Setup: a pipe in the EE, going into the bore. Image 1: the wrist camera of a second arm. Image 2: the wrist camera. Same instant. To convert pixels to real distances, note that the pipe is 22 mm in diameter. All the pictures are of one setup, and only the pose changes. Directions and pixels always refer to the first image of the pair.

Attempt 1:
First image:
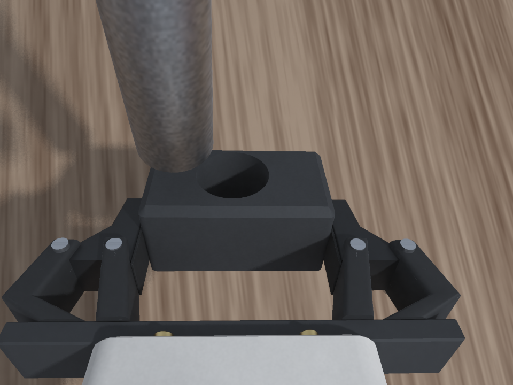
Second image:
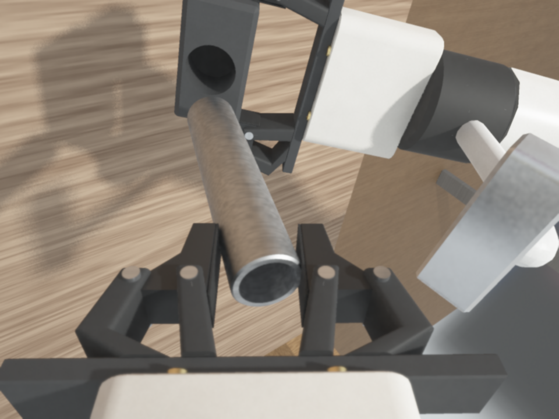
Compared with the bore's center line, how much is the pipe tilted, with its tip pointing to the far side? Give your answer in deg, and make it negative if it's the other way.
14.3
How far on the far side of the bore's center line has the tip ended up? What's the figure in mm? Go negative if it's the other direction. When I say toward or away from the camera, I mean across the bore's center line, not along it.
-1.9
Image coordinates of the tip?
(175, 142)
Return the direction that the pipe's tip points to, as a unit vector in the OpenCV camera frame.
[-0.08, 0.55, 0.83]

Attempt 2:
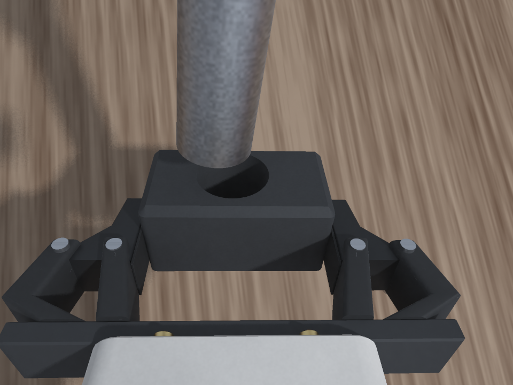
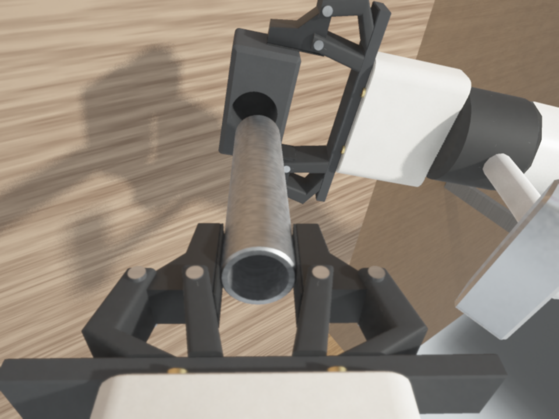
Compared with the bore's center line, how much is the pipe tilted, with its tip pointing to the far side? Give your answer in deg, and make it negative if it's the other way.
-0.3
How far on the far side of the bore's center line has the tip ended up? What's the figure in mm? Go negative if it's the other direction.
-2.5
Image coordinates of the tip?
(214, 145)
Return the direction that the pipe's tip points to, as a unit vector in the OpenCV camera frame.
[-0.14, 0.74, 0.66]

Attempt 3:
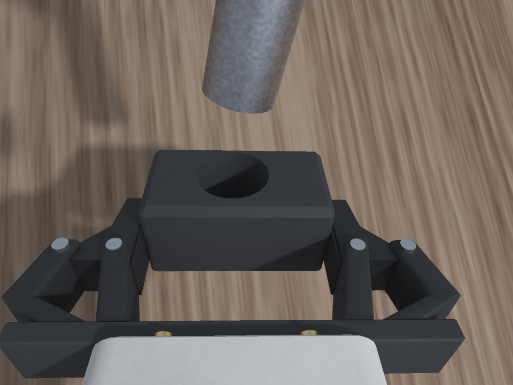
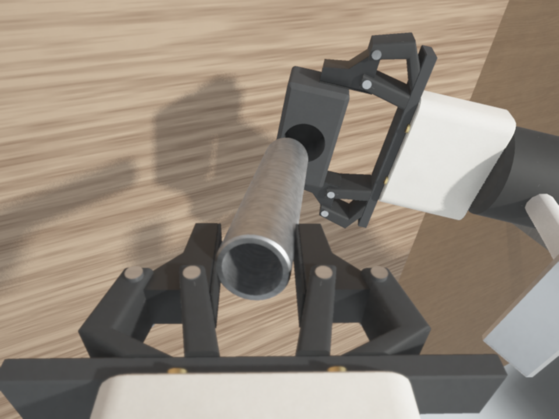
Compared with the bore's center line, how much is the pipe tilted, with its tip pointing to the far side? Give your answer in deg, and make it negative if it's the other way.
-2.2
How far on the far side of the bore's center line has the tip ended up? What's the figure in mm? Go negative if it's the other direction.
7.9
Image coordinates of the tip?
(238, 94)
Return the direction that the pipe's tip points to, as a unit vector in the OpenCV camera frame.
[-0.23, 0.74, 0.63]

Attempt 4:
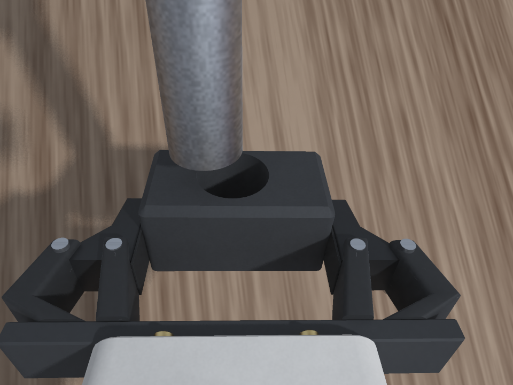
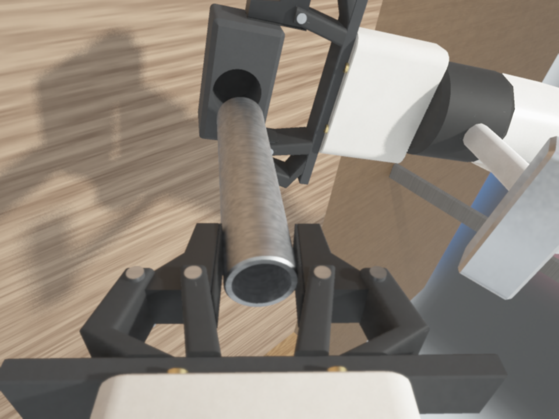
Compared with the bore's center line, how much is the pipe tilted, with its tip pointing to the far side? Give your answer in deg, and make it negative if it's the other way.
-2.4
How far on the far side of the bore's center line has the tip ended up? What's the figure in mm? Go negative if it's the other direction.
-1.2
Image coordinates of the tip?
(206, 149)
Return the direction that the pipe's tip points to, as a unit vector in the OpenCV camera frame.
[-0.02, 0.76, 0.65]
